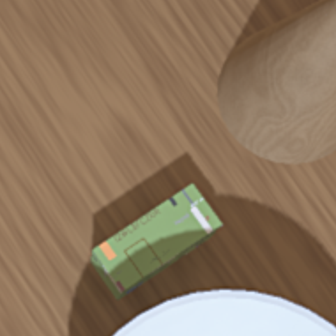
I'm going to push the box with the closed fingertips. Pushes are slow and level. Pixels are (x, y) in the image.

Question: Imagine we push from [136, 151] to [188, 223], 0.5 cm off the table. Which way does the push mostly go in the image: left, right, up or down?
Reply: down

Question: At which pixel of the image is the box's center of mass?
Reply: [153, 243]

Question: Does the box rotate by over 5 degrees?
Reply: Yes
